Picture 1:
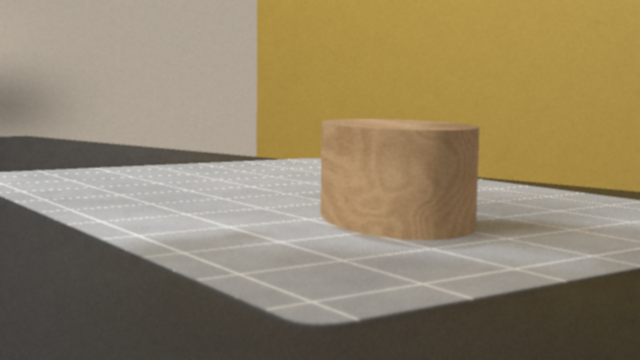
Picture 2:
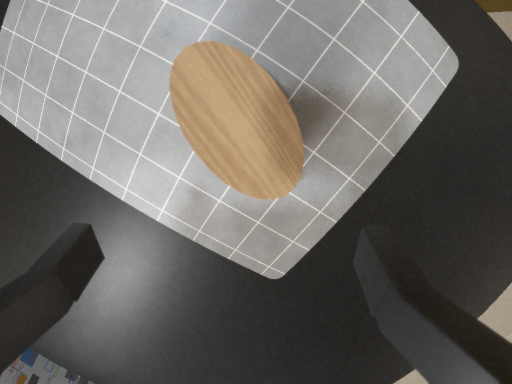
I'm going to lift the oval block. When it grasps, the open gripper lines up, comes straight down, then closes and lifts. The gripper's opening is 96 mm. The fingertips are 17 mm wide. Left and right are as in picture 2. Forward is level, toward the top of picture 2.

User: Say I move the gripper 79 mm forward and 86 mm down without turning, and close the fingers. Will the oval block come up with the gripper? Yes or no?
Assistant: No
